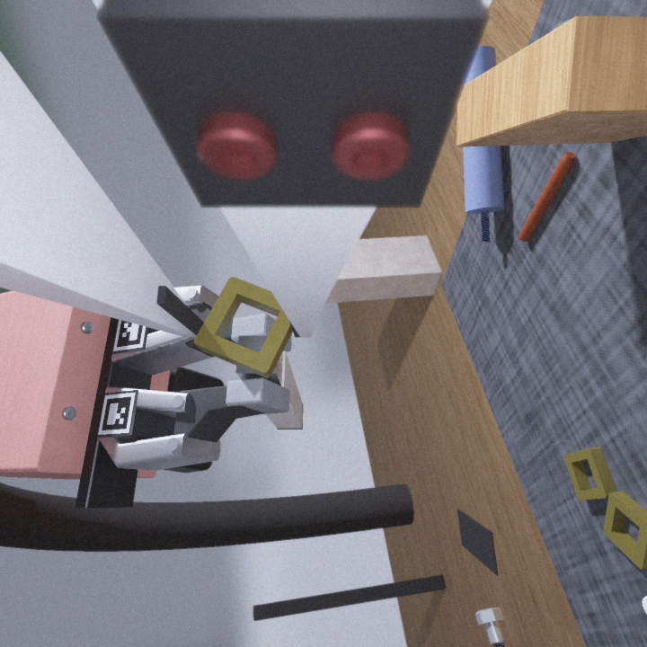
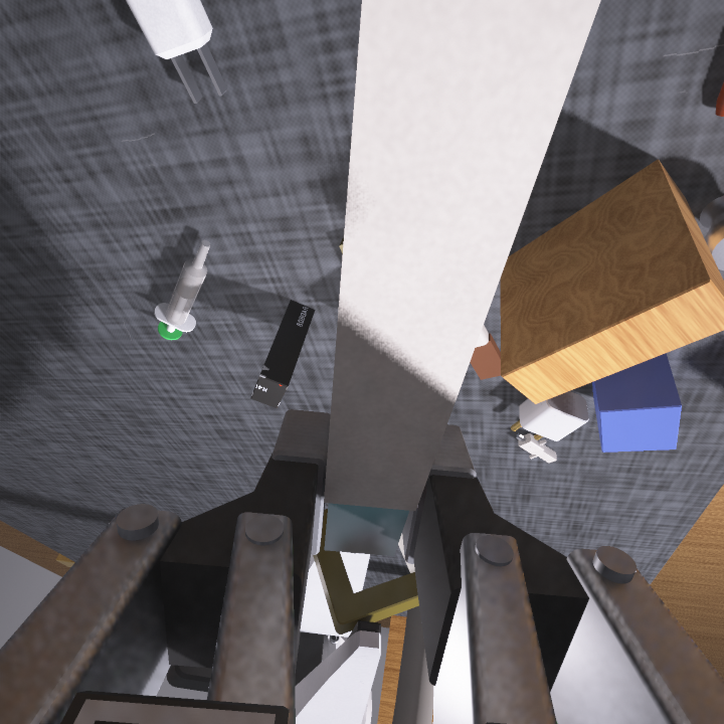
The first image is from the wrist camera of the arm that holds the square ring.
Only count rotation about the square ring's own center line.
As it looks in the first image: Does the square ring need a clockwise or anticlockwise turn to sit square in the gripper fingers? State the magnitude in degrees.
Anticlockwise, 23°
